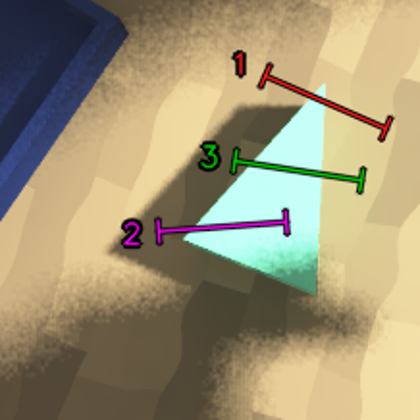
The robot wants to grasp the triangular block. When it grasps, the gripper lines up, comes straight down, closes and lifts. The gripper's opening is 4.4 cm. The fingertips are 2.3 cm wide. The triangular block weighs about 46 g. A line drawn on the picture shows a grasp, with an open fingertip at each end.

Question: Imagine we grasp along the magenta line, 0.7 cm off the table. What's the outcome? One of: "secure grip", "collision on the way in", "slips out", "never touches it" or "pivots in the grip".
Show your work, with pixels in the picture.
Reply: Open fingertips: (158, 231) and (286, 222)
Way in: a finger hits the triangular block at (287, 249).
Answer: collision on the way in
